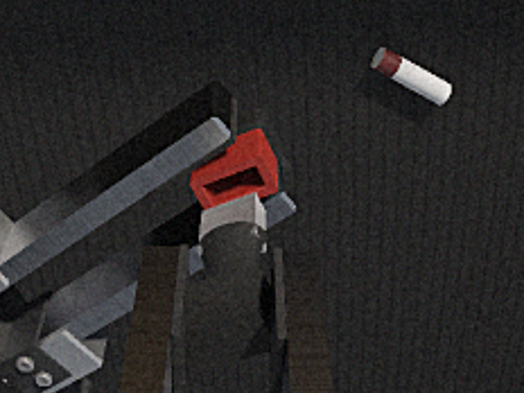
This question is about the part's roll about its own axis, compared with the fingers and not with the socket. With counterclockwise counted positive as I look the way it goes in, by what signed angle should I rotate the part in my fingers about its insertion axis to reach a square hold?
-26°
